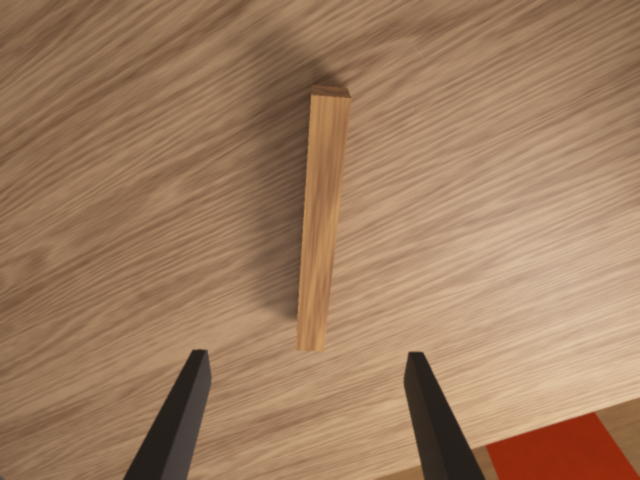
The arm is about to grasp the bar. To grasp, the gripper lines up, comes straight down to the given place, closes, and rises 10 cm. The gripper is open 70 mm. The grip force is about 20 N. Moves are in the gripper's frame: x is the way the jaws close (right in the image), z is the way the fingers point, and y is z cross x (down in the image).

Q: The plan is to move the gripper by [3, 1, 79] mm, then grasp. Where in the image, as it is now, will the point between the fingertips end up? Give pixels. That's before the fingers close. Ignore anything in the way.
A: [315, 250]

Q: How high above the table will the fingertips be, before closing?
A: 35 mm

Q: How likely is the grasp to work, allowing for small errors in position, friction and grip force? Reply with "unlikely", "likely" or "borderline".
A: unlikely
